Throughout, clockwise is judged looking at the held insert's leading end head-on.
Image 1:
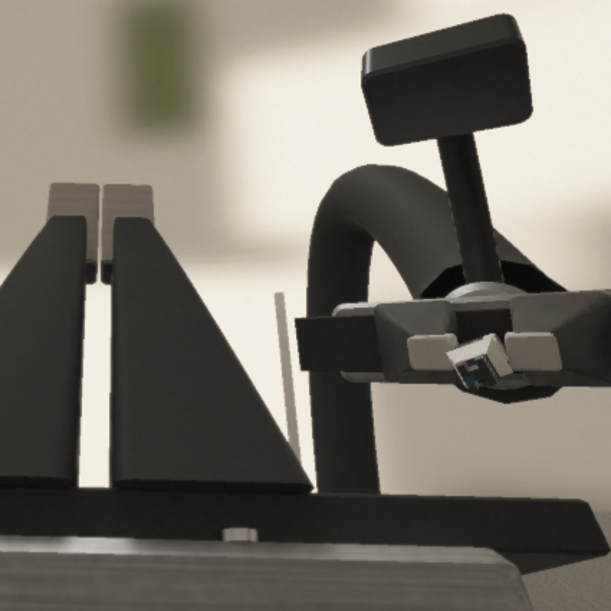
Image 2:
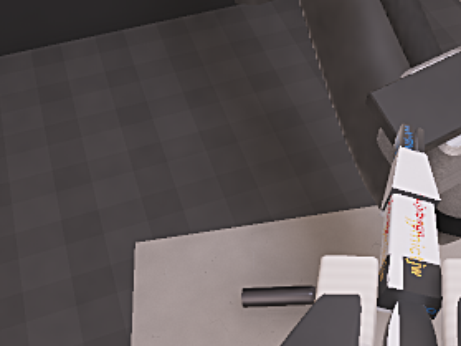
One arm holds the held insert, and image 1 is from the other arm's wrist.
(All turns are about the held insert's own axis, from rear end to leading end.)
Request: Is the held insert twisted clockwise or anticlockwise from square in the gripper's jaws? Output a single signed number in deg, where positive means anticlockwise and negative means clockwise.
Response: 19

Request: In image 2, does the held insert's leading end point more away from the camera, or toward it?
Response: Away
